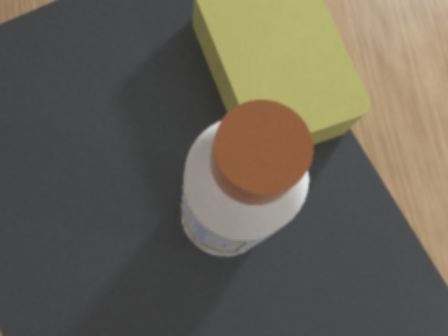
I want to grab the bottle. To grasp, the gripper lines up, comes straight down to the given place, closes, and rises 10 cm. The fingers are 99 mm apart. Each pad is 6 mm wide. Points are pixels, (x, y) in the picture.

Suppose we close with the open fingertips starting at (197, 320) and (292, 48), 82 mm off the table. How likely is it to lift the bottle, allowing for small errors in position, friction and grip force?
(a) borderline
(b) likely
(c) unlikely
b
